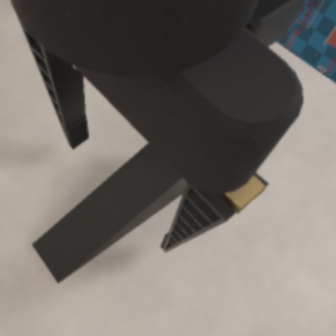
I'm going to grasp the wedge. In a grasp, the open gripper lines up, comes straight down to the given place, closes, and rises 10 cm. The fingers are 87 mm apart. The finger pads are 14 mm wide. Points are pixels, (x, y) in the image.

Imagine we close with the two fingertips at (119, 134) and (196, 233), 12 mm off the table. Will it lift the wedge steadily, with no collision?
Yes.
